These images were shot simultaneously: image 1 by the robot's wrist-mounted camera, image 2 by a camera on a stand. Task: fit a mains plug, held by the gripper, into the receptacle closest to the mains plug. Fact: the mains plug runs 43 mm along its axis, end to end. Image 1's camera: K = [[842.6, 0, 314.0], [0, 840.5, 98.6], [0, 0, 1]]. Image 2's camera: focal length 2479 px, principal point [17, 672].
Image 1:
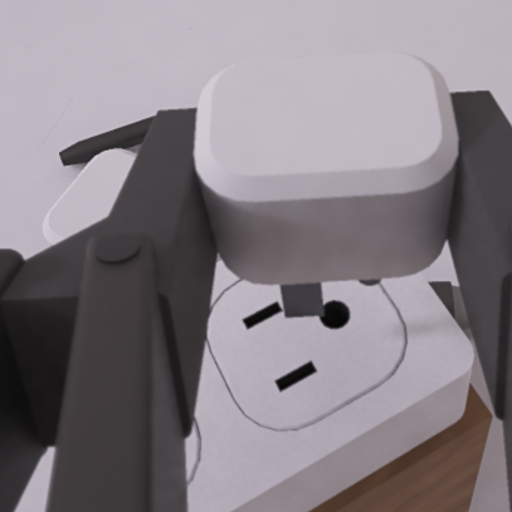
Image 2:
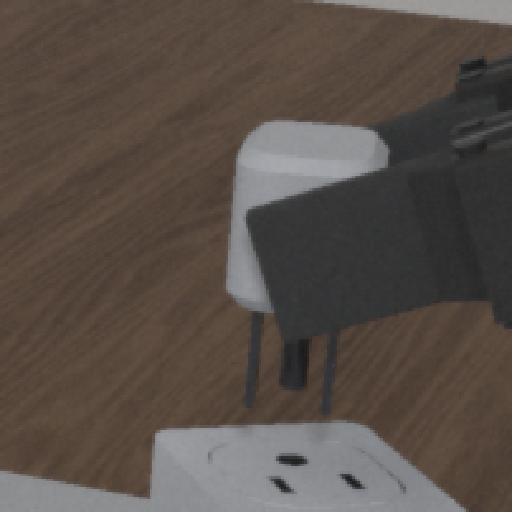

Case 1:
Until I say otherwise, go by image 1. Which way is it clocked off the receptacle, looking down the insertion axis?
Clockwise
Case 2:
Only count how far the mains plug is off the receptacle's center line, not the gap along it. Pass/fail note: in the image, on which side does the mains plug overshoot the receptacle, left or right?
Right
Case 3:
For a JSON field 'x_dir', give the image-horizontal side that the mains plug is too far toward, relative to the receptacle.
right
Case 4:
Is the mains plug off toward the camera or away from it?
away
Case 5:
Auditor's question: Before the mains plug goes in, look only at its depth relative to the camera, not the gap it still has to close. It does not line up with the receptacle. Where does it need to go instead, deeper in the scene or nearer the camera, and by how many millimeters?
Nearer the camera, 3.6 mm
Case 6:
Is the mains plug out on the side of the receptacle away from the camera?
Yes
